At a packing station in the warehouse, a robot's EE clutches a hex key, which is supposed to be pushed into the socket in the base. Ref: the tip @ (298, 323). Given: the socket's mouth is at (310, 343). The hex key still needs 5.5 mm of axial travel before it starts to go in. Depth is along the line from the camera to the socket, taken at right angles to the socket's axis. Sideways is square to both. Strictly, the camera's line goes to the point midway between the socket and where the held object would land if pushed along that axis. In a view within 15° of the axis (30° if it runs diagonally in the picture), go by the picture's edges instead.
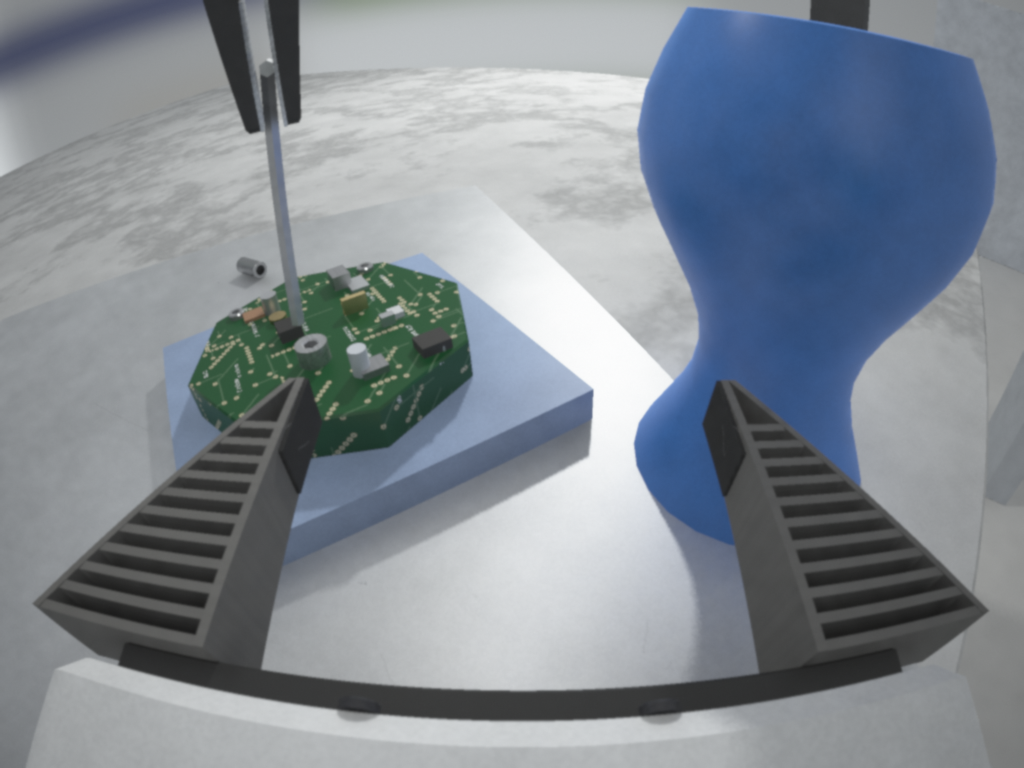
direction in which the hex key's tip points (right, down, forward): [-0.02, 0.83, 0.56]
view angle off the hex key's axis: 63°
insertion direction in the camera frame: [0.06, 0.79, 0.61]
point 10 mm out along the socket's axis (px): (302, 315)
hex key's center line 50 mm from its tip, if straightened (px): (257, 171)
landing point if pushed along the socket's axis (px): (302, 337)
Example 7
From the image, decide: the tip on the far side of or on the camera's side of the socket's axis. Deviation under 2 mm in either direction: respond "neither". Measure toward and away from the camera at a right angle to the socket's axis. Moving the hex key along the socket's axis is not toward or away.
far side
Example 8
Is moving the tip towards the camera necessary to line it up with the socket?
yes
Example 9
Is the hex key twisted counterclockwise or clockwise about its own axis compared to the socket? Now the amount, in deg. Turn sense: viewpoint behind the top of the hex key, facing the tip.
Unclear from this view: somewhere between 21° clockwise and 10° counterclockwise. I'd look again from closer, or from another side.
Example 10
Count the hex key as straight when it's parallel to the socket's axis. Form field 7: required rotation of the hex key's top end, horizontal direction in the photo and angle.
Left, 6°
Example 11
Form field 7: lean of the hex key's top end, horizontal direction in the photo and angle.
Right, 6°
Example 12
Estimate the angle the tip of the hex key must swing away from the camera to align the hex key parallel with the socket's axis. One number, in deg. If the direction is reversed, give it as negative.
1
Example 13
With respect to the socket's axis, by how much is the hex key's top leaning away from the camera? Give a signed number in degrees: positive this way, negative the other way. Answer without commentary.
1
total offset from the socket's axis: 5.0 mm
